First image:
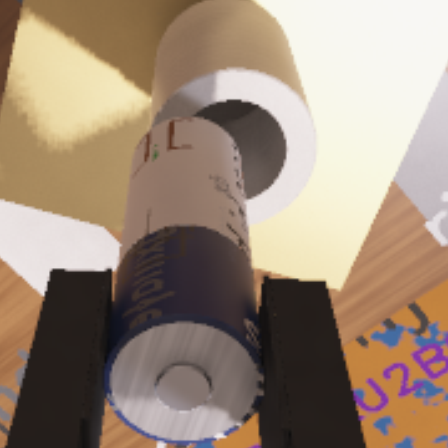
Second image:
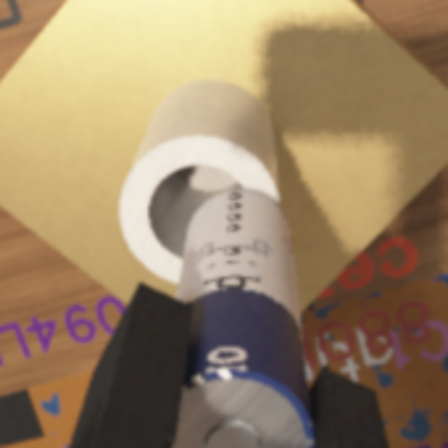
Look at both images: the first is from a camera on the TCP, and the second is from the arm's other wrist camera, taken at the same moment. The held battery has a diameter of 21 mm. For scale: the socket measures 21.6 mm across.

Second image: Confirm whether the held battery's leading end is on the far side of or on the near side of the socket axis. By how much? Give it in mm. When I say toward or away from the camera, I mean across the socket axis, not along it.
2.4 mm to the far side
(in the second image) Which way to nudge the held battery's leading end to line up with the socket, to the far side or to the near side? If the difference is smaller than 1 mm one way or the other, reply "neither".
near side
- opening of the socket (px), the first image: (231, 152)
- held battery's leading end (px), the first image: (185, 168)
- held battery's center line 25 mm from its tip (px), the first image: (185, 226)
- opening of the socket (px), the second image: (199, 214)
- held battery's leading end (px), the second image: (239, 239)
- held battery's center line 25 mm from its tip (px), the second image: (237, 293)
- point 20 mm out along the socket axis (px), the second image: (194, 251)
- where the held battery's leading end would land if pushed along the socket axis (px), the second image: (239, 228)
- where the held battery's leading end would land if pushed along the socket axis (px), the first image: (186, 155)
